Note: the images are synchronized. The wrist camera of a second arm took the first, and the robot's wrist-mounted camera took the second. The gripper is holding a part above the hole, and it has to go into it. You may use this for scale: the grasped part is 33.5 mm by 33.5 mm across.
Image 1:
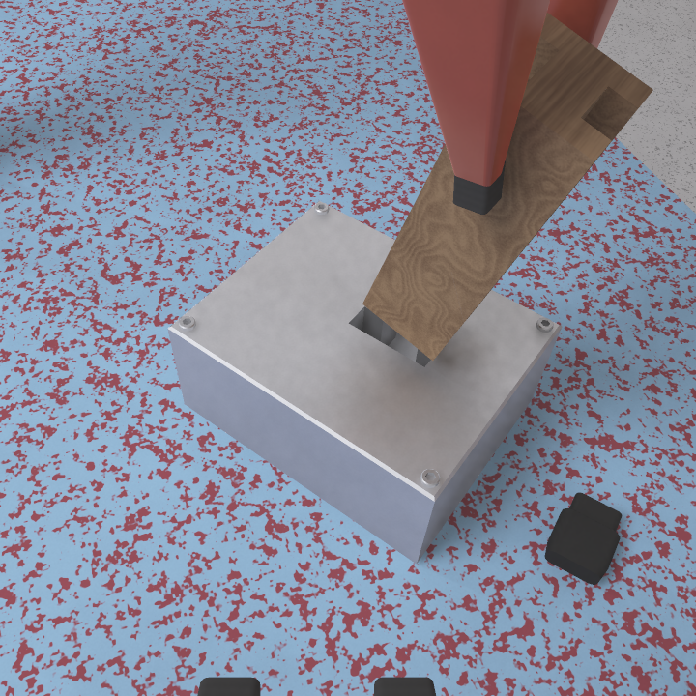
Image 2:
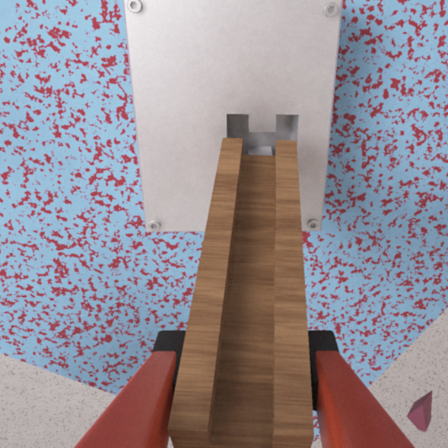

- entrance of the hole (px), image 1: (410, 317)
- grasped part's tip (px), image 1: (422, 303)
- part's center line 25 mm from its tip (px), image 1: (444, 270)
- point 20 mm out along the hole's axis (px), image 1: (416, 282)
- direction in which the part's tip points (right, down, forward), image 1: [-0.22, 0.42, 0.88]
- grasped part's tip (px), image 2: (258, 167)
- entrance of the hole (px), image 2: (261, 148)
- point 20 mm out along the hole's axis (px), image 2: (264, 163)
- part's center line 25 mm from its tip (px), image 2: (256, 204)
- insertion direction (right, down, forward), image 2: [-0.05, -0.38, 0.93]
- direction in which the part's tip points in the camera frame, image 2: [0.04, -0.62, 0.78]
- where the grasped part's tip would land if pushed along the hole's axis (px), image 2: (257, 157)
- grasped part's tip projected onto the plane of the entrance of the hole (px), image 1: (418, 326)
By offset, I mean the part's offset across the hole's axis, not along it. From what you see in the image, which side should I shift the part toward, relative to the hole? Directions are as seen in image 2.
The right
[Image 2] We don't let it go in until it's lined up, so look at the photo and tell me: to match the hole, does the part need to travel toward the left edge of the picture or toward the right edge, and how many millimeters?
Toward the right edge, 3 mm
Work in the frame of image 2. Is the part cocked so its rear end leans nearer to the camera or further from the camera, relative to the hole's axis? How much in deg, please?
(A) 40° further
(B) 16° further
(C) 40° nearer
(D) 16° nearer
B
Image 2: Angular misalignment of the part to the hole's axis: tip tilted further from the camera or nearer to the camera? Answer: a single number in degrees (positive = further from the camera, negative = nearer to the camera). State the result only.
-16
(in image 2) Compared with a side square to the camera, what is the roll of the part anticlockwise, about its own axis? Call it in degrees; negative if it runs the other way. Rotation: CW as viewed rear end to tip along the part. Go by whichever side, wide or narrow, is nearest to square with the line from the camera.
1
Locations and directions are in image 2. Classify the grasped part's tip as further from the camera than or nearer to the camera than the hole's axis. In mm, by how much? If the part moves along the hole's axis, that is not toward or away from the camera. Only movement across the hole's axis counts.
further, 5 mm
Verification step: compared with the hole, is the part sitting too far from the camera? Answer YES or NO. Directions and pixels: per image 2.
YES
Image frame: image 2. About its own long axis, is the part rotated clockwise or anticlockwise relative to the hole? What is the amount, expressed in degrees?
0°
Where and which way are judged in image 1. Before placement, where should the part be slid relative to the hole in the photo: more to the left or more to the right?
It should be slid more to the left.
